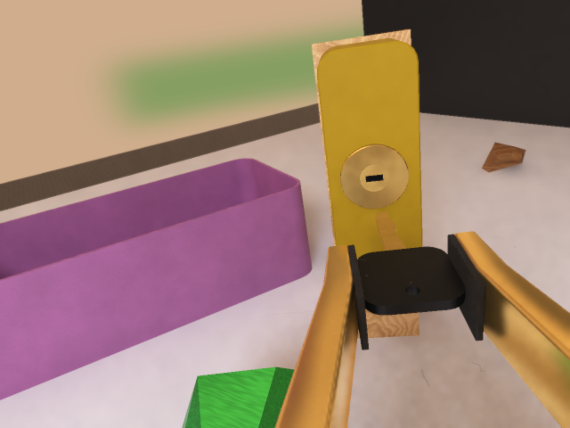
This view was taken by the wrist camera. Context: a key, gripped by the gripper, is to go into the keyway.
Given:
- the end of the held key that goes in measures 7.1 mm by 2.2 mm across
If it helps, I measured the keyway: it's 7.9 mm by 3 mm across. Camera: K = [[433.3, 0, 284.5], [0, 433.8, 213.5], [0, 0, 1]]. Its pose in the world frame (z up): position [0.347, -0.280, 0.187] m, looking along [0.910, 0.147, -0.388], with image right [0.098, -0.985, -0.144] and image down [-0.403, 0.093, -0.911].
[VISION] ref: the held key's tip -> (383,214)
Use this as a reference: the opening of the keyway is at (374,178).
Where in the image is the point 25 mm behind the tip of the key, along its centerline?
(395,247)
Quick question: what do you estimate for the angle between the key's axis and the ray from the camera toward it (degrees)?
27.5
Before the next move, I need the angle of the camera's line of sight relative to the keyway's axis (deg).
19.9
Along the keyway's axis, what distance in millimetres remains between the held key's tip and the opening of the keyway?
38 mm
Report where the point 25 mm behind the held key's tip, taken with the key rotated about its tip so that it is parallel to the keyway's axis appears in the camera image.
(392,244)
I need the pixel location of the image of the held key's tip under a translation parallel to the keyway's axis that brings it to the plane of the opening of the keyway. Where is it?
(374,180)
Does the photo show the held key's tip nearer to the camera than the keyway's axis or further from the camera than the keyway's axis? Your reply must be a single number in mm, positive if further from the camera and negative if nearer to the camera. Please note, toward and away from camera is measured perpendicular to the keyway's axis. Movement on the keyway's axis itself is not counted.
1
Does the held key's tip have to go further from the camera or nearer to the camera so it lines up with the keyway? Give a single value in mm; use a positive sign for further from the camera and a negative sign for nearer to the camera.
-1
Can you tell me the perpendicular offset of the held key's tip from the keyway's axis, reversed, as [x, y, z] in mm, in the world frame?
[0.0, 0.0, 1.0]
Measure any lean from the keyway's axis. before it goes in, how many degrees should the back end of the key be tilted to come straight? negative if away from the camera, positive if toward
+2.8°
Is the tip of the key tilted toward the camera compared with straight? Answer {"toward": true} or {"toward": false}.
{"toward": true}
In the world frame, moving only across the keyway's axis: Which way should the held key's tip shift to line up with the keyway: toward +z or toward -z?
+z
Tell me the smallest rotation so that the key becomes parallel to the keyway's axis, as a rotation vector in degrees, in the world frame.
[0, 2, -3]
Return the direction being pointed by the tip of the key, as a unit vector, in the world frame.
[1.00, 0.04, 0.04]
